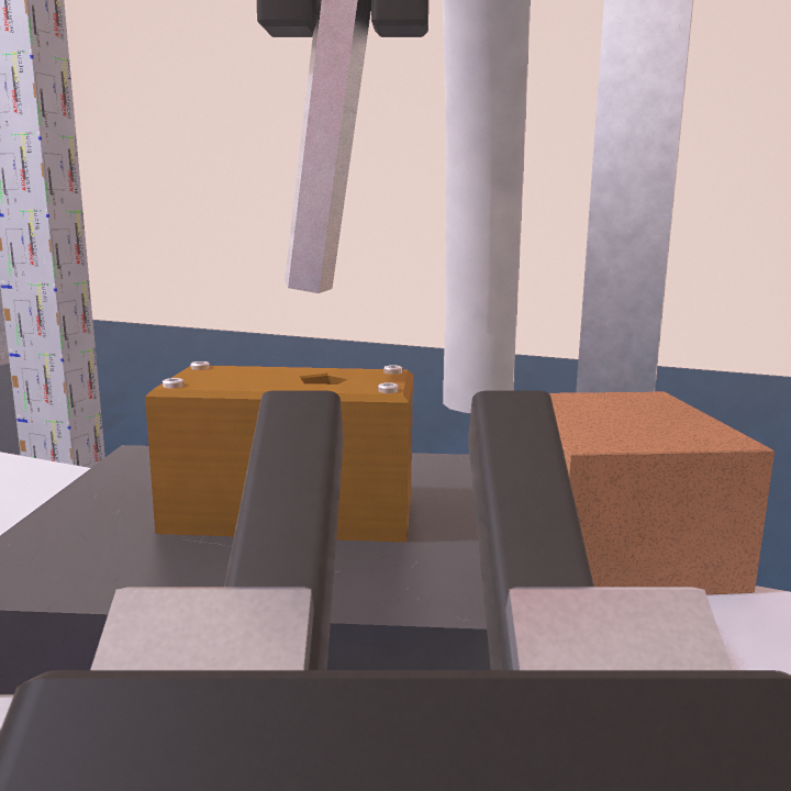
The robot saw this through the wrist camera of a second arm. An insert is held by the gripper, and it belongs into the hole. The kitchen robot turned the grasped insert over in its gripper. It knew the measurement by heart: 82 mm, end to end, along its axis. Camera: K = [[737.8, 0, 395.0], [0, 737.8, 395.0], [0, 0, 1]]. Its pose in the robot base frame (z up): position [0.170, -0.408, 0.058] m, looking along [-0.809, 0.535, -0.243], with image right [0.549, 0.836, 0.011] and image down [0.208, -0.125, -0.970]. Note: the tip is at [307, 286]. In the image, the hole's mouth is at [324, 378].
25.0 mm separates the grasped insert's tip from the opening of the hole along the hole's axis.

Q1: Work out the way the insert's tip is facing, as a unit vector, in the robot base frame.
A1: [-0.19, -0.06, -0.98]
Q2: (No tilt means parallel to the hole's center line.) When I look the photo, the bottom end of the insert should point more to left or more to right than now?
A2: right
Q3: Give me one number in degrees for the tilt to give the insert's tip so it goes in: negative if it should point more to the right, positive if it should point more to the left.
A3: -8.1°
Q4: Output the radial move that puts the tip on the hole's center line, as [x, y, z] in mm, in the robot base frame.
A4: [1.9, 3.7, 0.0]
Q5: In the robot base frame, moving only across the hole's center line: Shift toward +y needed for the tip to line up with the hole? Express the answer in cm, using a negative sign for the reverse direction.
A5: 0.37
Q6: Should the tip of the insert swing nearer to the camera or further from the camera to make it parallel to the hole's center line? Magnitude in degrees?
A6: Nearer, 8.2°
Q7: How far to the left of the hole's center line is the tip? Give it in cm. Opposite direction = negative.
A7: 0.41
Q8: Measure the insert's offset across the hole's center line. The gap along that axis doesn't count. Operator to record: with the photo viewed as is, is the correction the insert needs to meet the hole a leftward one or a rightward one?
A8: Rightward
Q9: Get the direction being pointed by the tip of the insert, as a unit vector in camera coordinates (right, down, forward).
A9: [-0.17, 0.92, 0.36]
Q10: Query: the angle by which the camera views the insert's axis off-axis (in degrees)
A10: 76.2°
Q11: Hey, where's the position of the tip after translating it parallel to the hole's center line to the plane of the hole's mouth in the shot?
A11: [308, 379]
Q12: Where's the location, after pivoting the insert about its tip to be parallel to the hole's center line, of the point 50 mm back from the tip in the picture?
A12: [303, 81]
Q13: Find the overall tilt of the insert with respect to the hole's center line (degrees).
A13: 11.5°
